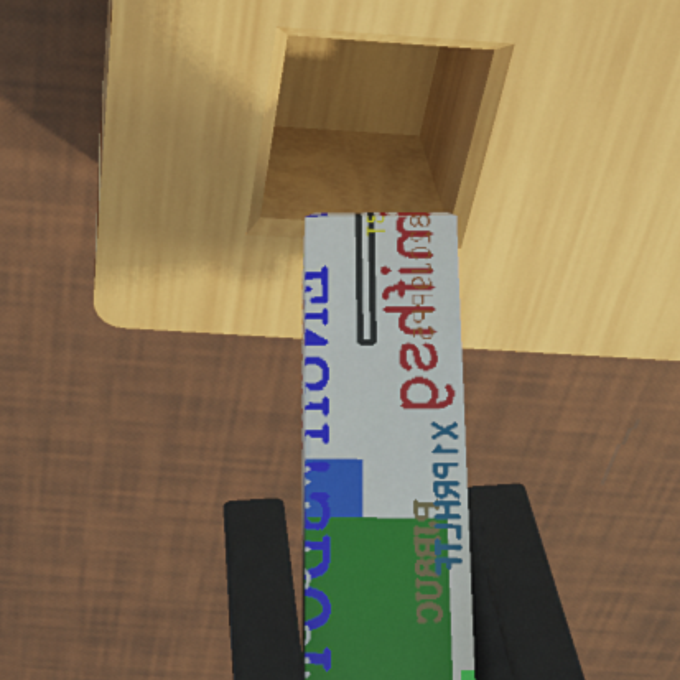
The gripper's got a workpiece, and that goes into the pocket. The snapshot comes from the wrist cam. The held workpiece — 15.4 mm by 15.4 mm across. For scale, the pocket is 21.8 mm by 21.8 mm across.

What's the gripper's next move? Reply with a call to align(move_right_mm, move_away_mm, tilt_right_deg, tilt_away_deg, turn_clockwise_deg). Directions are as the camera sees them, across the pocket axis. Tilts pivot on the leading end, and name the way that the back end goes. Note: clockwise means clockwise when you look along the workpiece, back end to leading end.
align(2.5, -7.7, 11, -28, 9)

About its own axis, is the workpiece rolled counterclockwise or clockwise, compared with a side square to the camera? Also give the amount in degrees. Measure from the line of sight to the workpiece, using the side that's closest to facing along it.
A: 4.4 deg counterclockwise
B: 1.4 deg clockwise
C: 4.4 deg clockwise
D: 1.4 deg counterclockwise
C

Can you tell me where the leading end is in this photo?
x=375, y=243

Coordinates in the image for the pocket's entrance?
x=374, y=143

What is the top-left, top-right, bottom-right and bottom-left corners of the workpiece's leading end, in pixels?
x=314, y=213, x=445, y=212, x=431, y=271, x=310, y=271

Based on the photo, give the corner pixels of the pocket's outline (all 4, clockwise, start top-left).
x=288, y=41, x=497, y=56, x=451, y=236, x=260, y=224

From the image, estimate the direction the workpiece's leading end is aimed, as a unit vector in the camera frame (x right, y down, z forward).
[0.04, -0.95, 0.32]

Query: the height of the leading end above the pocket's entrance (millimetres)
7 mm

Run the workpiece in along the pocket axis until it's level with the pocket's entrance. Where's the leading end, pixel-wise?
x=366, y=209

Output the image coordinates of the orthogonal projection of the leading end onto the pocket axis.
x=382, y=176
